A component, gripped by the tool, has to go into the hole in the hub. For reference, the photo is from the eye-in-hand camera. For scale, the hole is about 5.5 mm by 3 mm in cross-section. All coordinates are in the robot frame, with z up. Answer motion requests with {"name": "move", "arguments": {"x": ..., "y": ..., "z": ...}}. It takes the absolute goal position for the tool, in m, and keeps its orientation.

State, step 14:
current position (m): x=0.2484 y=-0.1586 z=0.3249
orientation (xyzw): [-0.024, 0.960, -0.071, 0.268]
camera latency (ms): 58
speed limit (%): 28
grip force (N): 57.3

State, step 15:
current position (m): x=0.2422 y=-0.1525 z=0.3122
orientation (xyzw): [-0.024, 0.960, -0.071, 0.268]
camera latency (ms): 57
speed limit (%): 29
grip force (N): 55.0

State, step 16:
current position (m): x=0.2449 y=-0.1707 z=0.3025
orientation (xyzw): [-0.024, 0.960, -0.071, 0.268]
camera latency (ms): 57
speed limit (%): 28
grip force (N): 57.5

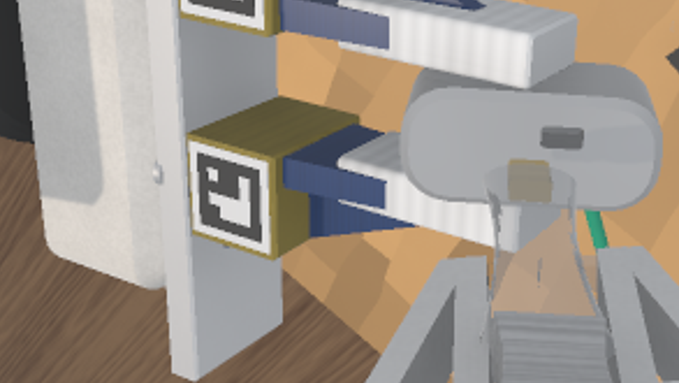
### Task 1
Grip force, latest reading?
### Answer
57.5 N

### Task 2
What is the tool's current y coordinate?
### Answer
-0.1707

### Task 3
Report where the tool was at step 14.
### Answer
x=0.2484 y=-0.1586 z=0.3249
